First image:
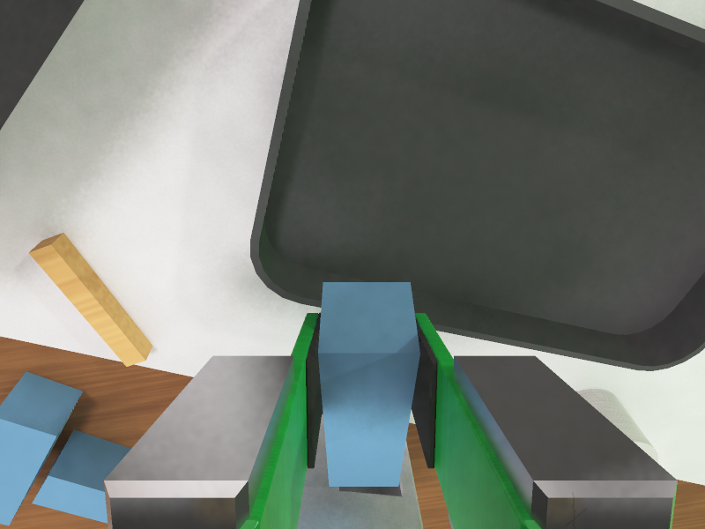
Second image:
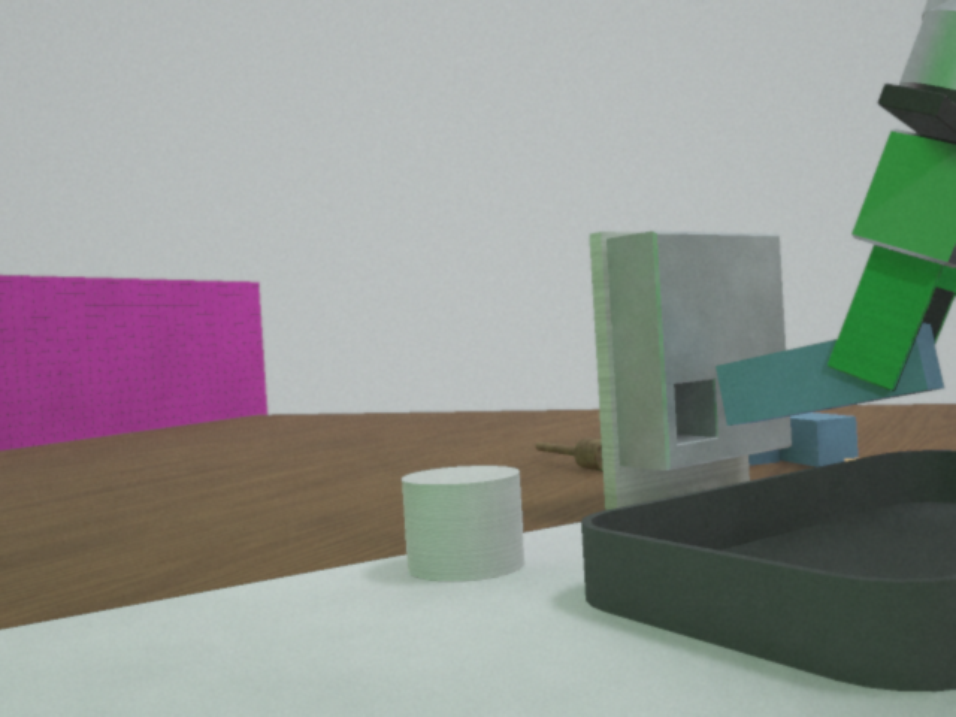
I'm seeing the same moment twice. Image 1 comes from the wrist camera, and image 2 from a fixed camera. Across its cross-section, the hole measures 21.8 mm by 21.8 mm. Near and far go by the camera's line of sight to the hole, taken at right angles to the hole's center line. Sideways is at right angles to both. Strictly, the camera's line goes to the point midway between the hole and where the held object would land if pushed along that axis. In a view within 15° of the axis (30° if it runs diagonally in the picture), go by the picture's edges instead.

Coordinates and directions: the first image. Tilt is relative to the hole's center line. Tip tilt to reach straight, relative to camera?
16° toward the camera.
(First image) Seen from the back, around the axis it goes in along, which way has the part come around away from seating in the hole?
Clockwise
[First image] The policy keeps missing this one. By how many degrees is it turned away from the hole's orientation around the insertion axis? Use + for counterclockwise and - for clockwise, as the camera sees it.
-2°
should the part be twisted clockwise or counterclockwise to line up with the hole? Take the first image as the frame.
counterclockwise
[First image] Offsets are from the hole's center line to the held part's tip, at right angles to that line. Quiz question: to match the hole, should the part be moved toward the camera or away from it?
Away from it
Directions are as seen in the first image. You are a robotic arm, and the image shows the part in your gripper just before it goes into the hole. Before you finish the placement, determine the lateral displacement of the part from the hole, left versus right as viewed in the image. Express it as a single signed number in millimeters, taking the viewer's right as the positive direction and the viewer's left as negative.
-2.9 mm
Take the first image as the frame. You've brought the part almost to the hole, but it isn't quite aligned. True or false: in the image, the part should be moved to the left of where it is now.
False
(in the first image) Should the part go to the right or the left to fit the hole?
It should go to the right.
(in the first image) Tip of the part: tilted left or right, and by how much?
Right by 9°
